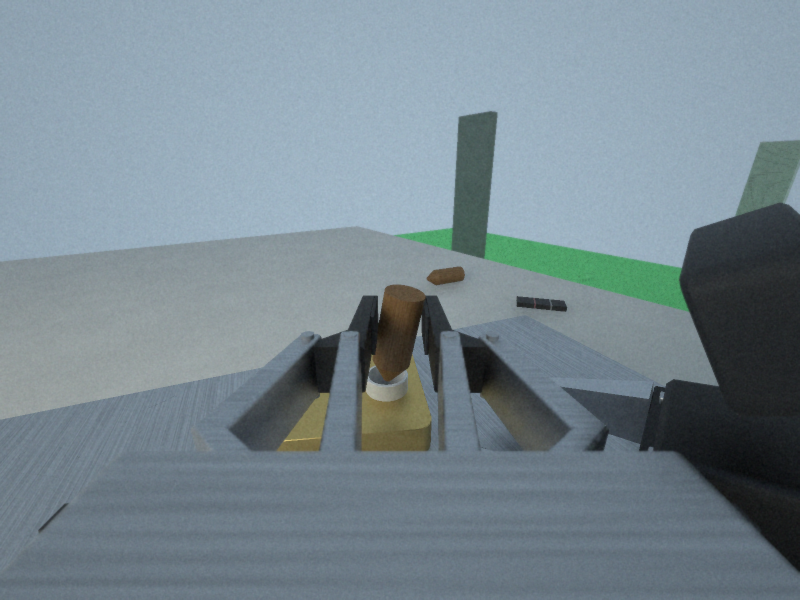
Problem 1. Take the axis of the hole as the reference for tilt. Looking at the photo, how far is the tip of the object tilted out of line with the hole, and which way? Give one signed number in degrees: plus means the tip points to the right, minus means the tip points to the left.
-10.3°

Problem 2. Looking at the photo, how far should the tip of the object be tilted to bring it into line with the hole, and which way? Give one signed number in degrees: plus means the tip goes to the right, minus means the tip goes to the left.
10.3°

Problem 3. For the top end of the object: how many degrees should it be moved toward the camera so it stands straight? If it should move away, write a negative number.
-3.3°

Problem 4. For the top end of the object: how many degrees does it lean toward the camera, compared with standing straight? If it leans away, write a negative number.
+3.3°

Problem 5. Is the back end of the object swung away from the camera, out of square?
No

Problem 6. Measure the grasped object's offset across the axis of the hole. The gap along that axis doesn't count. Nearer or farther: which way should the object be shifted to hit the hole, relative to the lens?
Farther
